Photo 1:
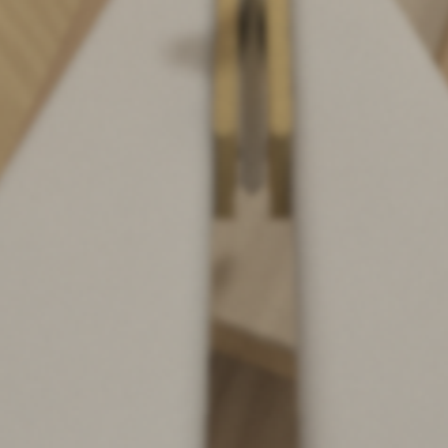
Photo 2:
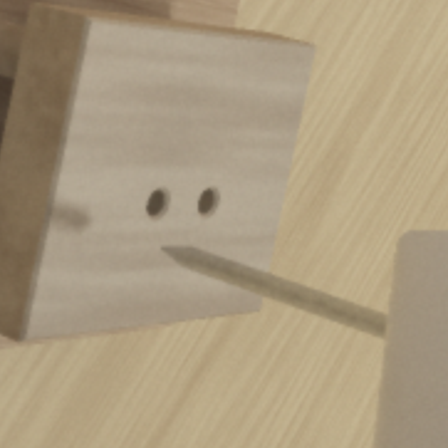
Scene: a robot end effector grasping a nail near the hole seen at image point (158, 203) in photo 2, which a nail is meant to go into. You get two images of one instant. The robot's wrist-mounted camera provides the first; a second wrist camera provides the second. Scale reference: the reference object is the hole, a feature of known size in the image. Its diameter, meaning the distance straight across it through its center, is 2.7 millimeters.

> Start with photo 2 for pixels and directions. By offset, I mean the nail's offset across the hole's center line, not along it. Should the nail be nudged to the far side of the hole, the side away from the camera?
Yes
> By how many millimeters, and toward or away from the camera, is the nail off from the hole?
5.4 mm toward the camera.
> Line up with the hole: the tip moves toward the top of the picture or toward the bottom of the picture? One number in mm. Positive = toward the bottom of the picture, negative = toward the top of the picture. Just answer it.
-3.7
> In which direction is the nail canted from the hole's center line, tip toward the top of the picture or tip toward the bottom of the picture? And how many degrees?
0°
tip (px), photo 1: (252, 196)
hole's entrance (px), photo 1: (251, 151)
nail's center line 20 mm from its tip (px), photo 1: (252, 90)
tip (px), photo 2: (162, 247)
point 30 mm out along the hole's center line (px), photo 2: (419, 291)
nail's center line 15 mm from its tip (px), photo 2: (293, 294)
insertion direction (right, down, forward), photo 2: [-0.84, -0.19, 0.51]
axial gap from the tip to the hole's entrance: 6.4 mm
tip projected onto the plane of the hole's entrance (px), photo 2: (110, 229)
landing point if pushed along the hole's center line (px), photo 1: (252, 225)
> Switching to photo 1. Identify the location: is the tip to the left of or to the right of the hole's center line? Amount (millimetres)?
0.0 mm
